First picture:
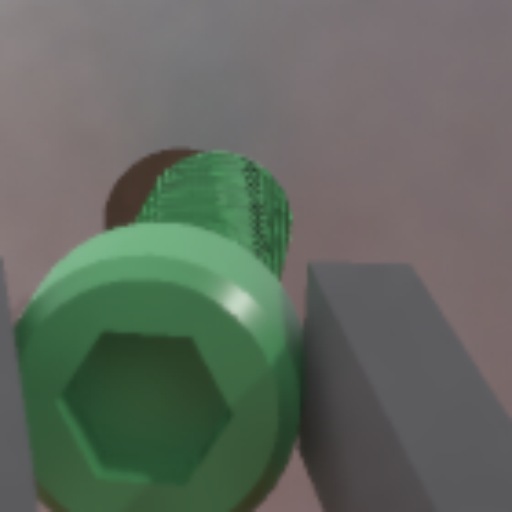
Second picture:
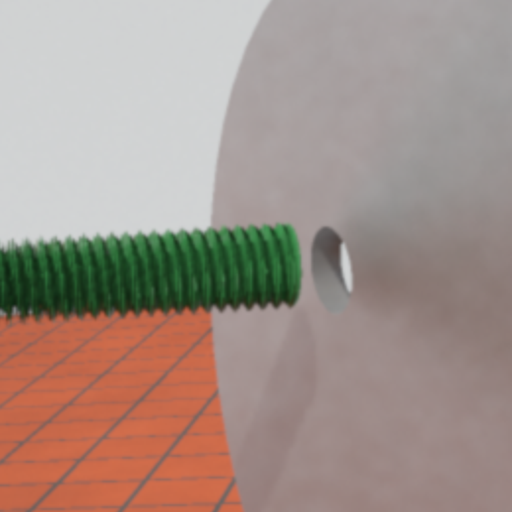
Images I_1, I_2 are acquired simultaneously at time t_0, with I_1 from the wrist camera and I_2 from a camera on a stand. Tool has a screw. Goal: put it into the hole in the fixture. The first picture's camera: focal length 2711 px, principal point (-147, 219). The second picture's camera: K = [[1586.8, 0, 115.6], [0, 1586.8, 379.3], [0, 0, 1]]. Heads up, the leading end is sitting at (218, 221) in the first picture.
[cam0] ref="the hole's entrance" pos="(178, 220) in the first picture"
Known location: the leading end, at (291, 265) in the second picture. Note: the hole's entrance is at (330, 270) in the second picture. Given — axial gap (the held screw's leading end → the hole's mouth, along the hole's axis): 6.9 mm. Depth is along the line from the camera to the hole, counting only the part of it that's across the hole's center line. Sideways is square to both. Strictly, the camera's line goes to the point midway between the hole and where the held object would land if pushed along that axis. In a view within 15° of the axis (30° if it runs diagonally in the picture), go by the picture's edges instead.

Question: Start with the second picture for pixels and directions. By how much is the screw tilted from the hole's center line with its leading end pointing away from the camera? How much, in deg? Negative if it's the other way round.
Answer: -10.9
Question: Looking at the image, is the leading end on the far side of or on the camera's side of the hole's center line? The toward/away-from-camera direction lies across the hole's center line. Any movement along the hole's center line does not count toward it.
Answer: Camera's side
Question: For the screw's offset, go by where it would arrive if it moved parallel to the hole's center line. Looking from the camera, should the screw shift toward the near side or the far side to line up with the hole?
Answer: Far side
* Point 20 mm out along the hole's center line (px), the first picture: (205, 293)
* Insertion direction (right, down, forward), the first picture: [0.01, -0.27, 0.96]
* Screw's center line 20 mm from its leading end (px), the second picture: (147, 273)
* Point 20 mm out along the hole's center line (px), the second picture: (198, 290)
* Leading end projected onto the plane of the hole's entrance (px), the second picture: (337, 258)
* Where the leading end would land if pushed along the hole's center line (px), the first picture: (208, 198)
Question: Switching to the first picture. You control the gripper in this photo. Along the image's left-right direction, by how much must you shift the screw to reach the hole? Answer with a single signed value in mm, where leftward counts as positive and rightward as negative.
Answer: +2.9 mm
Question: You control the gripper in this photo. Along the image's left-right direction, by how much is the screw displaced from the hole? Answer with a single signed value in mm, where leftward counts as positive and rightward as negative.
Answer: -2.9 mm
